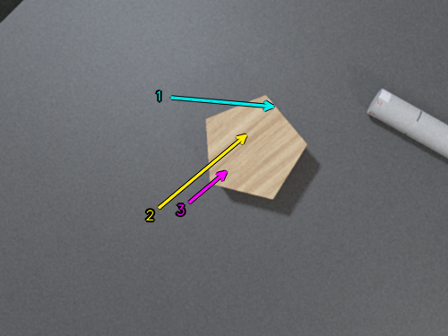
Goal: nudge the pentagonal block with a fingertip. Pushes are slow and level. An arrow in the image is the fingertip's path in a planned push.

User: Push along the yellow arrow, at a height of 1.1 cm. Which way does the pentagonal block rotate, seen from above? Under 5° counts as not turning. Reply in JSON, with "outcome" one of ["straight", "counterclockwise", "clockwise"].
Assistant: {"outcome": "clockwise"}
